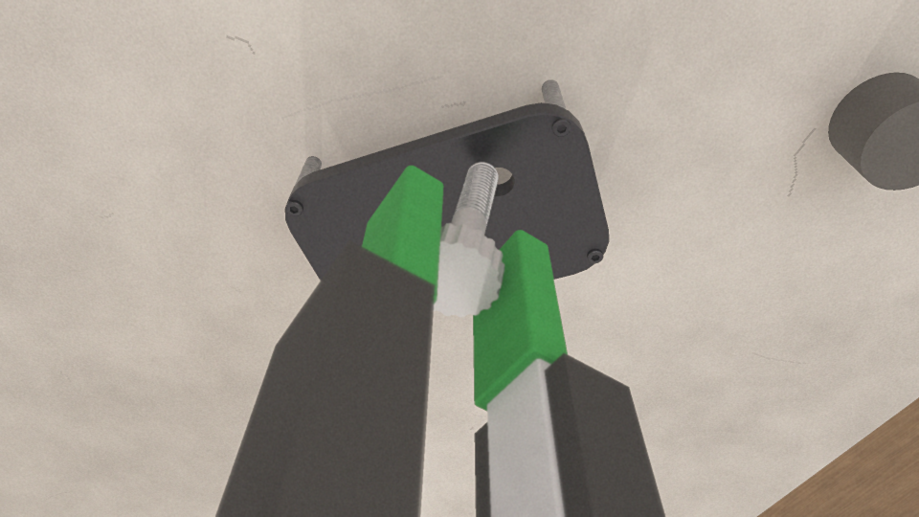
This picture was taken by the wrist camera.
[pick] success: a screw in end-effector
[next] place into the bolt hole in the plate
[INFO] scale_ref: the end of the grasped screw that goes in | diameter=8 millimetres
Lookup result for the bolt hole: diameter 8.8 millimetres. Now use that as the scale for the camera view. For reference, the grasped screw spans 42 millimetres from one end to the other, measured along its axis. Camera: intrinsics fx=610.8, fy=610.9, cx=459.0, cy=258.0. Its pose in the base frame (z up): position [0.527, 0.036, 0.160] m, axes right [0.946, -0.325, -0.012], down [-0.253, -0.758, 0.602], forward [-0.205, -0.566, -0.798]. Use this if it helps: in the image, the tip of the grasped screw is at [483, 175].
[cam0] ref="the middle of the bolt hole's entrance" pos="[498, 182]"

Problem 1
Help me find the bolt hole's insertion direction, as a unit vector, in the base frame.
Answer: [0.00, 0.00, -1.00]
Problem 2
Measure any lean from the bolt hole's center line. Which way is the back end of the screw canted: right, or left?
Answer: It's canted left.
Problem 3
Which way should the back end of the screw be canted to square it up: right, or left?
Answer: It should be canted right.
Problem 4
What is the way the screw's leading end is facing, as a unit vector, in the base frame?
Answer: [0.16, -0.04, -0.99]
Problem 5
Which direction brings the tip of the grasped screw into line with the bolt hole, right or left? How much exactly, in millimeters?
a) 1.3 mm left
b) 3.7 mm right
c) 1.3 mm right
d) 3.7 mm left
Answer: b
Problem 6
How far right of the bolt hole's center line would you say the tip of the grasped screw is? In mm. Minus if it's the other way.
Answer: -3.7
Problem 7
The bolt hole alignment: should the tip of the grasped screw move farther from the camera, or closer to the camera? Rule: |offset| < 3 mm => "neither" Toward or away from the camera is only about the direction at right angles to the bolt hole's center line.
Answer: farther
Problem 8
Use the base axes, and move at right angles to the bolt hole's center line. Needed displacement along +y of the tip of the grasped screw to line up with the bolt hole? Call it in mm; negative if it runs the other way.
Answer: -7.0
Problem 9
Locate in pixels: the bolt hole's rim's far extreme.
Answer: [498, 196]
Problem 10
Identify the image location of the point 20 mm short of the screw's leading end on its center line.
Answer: [470, 219]
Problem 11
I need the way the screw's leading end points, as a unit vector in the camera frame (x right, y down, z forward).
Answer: [0.17, -0.60, 0.78]
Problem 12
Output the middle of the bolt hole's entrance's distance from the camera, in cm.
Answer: 16.4 cm
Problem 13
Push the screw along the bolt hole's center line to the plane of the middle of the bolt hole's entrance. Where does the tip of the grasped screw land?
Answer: [482, 162]
